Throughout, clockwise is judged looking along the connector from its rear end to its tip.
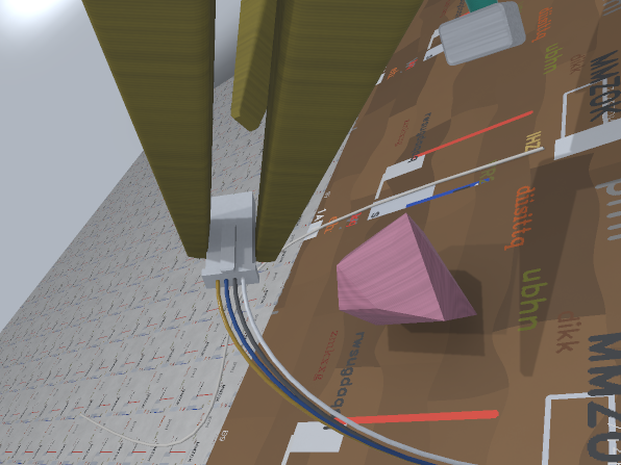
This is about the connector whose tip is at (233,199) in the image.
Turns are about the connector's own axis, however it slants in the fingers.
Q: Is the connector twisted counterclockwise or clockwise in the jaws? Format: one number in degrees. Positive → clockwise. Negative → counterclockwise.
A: -15
